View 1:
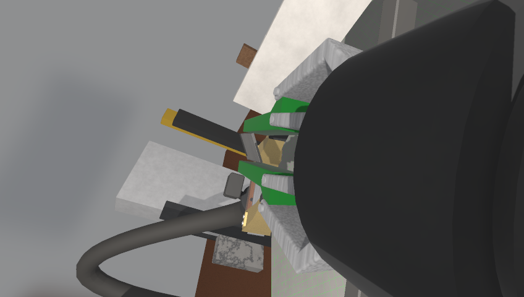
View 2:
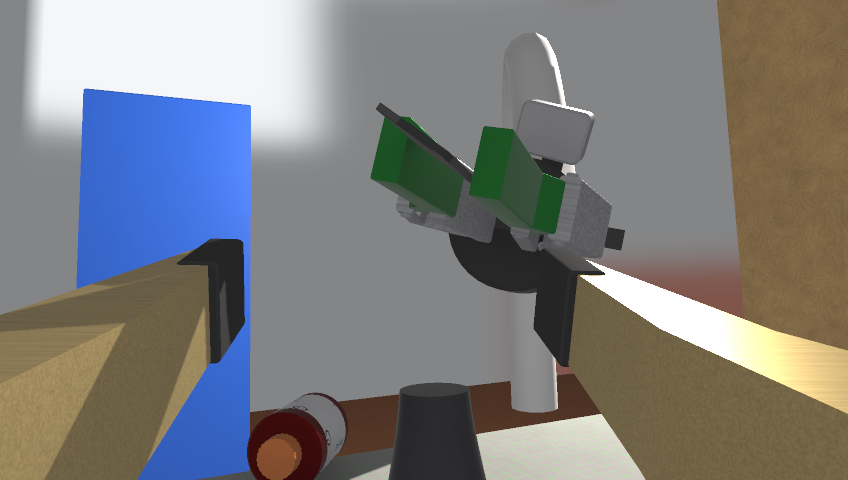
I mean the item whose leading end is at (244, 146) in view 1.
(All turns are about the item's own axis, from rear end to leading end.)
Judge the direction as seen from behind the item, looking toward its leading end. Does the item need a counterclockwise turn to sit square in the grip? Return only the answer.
no

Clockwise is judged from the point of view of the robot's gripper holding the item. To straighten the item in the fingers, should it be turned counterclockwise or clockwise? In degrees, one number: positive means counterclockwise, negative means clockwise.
-26

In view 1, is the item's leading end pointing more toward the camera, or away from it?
away

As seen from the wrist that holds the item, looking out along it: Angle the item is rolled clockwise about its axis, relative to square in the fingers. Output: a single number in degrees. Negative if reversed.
-26

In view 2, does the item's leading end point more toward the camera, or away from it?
toward
